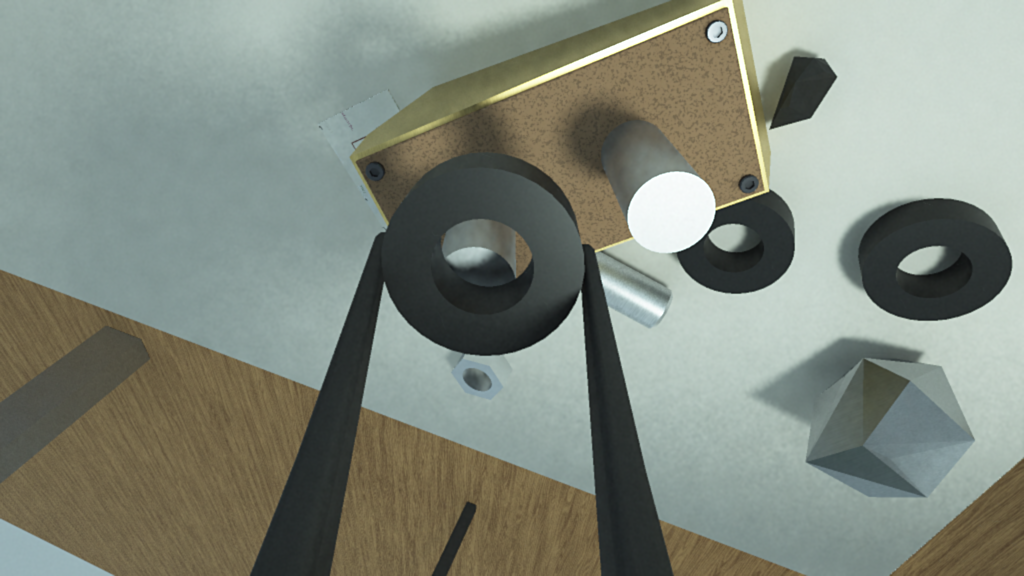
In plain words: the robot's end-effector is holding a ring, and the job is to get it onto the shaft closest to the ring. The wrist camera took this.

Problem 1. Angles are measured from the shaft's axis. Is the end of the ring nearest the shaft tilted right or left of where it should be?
right
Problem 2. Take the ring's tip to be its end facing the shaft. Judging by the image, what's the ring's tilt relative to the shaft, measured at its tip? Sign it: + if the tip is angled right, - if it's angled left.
3°
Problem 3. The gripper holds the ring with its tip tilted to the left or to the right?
The tip is tilted to the right.
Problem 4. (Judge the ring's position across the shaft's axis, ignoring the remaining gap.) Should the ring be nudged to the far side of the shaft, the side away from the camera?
Yes
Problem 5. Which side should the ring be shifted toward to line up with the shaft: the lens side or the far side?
the far side
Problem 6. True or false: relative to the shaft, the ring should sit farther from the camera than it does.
True
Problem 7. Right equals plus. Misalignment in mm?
2.3 mm
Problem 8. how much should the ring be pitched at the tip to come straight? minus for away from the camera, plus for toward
+5°
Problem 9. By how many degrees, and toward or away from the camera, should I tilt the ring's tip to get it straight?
5 degrees, toward the camera.
